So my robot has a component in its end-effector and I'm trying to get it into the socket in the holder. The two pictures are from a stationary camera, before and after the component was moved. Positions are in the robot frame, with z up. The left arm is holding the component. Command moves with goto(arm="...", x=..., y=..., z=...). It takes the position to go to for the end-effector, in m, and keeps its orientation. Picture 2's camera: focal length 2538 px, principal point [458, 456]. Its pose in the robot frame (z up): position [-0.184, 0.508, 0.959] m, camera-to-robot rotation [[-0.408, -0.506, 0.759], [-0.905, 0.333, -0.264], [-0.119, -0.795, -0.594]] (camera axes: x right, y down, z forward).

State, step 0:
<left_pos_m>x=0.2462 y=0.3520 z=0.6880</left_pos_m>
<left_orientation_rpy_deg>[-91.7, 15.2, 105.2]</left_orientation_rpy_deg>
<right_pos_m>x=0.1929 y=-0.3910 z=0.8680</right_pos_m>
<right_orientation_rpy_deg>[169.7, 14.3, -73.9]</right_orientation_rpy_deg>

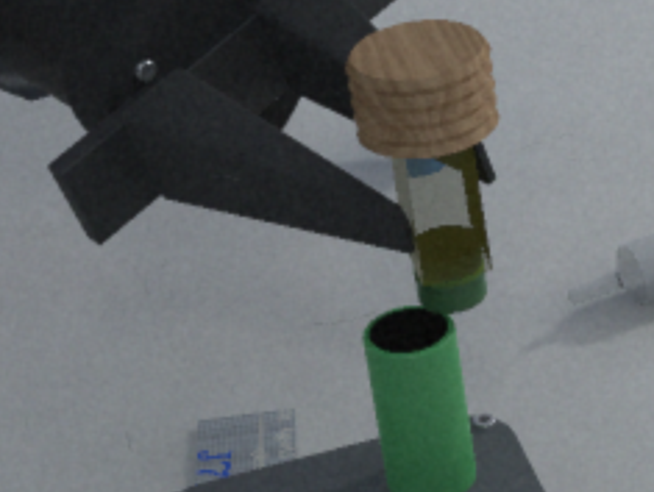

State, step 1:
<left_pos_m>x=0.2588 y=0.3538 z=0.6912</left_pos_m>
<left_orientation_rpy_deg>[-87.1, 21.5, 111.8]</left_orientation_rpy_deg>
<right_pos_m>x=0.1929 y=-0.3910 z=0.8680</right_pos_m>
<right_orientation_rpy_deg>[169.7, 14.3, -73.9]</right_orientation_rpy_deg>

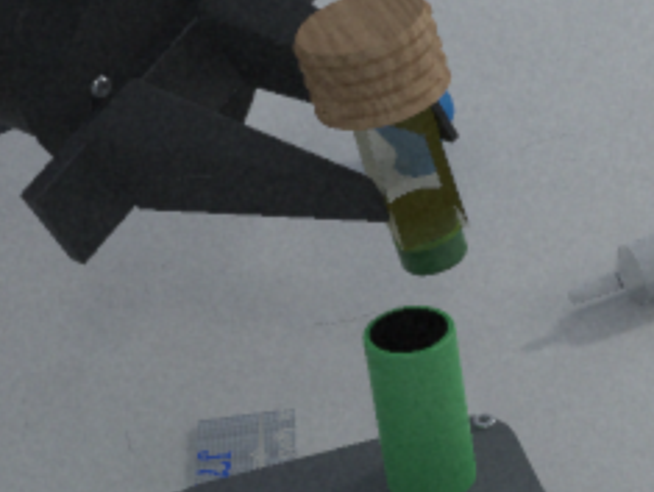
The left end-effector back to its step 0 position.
goto(arm="left", x=0.2462, y=0.3520, z=0.6880)

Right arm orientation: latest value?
[169.7, 14.3, -73.9]
